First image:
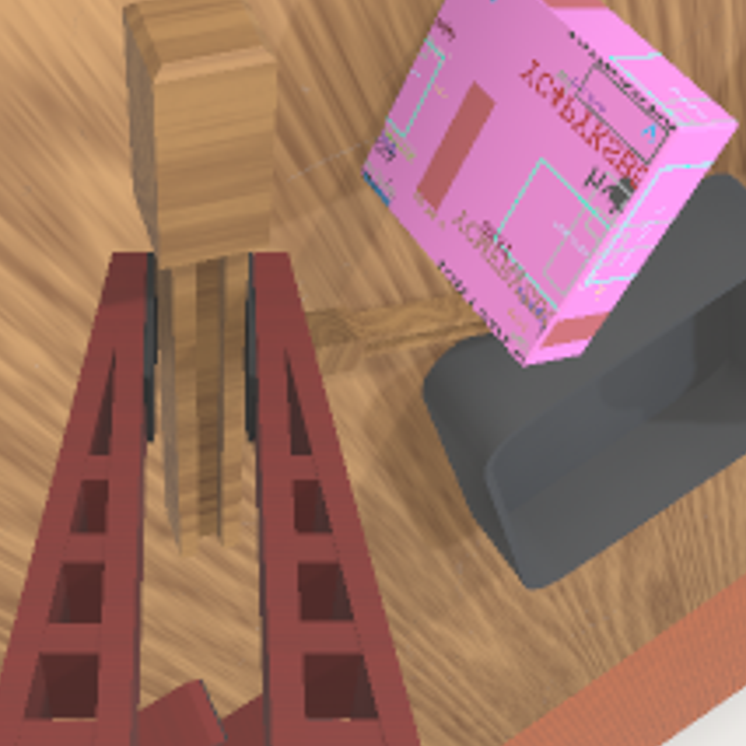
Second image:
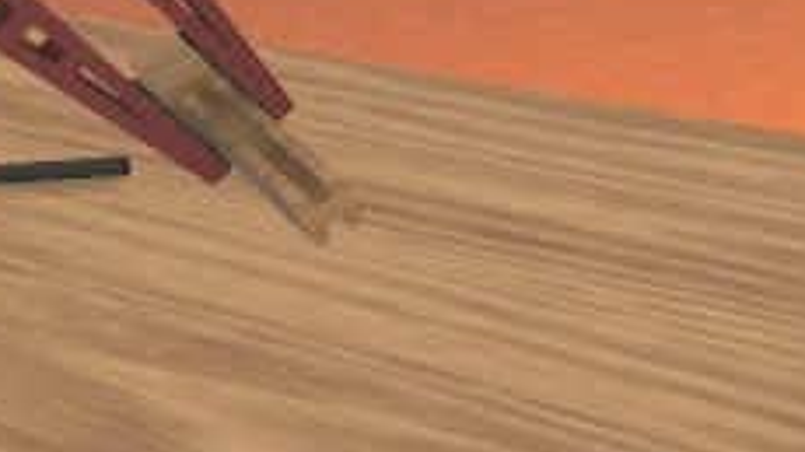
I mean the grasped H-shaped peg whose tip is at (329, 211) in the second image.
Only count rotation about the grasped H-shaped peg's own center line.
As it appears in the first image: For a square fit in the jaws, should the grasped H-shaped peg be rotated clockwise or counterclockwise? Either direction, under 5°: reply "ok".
clockwise
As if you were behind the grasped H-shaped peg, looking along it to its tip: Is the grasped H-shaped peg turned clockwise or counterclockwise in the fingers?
counterclockwise
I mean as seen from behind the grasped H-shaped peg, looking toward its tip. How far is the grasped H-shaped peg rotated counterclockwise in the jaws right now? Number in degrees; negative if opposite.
15.6
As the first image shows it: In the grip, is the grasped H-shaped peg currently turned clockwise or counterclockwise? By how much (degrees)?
counterclockwise, 15.6°
